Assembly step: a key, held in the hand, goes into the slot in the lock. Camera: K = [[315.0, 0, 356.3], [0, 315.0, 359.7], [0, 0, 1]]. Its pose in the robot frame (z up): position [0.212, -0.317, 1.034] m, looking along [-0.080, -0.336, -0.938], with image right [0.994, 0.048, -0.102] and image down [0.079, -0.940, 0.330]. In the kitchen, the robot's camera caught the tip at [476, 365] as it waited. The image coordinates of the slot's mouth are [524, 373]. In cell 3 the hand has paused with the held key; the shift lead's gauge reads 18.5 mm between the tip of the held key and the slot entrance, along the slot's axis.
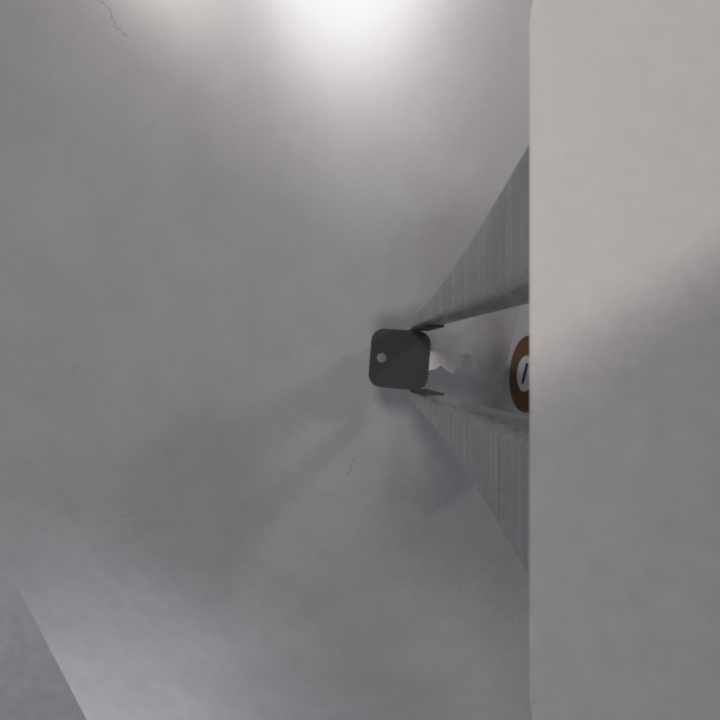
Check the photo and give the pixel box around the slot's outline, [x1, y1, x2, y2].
[521, 362, 528, 384]
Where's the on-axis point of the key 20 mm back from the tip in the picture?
[426, 361]
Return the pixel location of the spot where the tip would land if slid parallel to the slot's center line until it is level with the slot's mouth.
[523, 368]
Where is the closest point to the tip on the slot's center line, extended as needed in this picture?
[477, 369]
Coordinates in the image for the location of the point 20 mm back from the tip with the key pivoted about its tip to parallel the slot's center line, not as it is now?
[426, 361]
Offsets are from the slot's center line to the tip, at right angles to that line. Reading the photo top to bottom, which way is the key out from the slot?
Toward the top
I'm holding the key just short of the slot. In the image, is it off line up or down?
up
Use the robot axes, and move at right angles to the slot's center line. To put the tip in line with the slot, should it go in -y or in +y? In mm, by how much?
1.0 mm -y
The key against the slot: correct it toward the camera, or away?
toward the camera
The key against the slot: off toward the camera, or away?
away
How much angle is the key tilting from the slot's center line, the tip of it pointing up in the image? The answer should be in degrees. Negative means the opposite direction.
0.0
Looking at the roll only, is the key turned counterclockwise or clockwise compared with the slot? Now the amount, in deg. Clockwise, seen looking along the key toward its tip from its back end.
19.9° counterclockwise
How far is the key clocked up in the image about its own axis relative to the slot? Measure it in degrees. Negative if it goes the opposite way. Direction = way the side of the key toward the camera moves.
+19.9
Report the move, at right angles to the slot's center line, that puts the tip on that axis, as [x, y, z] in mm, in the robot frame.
[0.0, -1.0, 2.4]
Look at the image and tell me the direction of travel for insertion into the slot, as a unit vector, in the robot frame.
[1.00, 0.00, 0.00]
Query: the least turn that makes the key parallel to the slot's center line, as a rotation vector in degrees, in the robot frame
[0, 0, 0]
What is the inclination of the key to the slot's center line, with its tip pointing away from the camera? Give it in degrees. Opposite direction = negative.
0.0
